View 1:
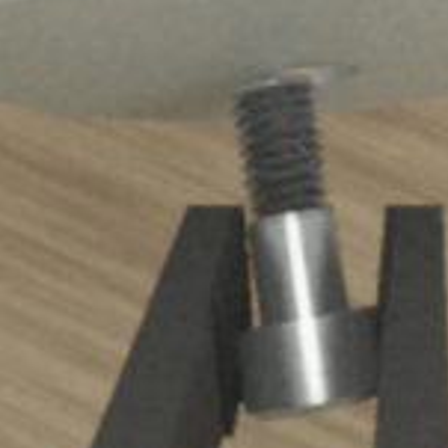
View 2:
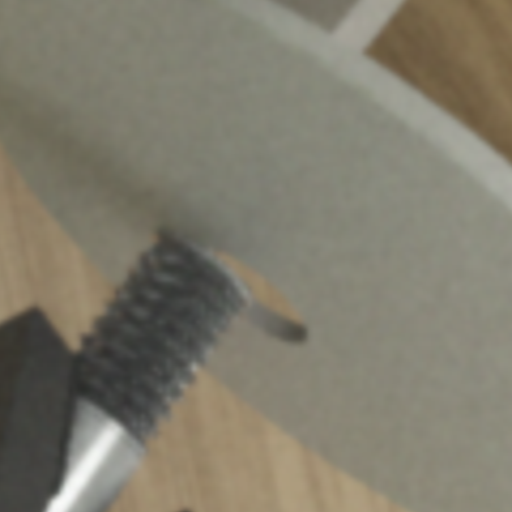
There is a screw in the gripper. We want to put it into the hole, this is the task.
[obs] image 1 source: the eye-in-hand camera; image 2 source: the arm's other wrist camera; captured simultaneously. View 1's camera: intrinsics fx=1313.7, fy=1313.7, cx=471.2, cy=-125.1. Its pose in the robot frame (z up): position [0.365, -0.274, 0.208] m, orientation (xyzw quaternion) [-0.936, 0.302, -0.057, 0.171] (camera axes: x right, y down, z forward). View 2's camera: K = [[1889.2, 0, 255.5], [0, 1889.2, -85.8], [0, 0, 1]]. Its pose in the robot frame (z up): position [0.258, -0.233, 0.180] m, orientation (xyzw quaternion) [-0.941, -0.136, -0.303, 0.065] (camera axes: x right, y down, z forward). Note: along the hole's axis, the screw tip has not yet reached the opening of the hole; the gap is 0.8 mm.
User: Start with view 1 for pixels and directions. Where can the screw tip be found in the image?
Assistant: [272, 84]
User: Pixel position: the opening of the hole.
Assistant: [310, 73]
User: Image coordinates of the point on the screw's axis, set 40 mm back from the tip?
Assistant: [316, 394]
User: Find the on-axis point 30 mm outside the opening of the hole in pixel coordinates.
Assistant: [321, 305]
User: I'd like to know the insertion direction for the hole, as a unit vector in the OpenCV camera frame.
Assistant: [-0.09, -0.93, 0.35]
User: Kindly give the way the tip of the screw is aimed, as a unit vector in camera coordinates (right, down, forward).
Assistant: [-0.18, -0.94, 0.27]
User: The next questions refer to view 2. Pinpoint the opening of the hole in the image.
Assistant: [250, 296]
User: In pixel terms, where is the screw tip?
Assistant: [207, 264]
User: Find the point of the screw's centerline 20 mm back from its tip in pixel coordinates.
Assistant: [80, 439]
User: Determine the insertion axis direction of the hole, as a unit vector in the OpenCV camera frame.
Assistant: [0.58, -0.67, 0.46]
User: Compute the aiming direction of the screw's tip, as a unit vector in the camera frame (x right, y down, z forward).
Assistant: [0.57, -0.74, 0.36]
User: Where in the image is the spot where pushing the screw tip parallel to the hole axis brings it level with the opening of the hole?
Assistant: [212, 257]
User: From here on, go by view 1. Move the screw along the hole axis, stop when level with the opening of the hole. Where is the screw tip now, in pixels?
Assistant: [271, 78]
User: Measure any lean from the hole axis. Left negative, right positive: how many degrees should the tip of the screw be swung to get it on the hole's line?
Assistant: 6°
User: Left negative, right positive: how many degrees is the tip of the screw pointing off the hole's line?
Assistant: -6°
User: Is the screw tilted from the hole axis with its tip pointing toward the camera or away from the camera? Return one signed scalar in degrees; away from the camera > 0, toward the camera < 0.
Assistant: -4
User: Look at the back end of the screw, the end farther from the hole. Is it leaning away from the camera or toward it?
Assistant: Away
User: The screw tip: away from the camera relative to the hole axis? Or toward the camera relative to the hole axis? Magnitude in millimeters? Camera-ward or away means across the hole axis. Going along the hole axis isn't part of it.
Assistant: away, 1.7 mm
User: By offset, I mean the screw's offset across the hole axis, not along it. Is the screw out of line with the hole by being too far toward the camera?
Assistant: No
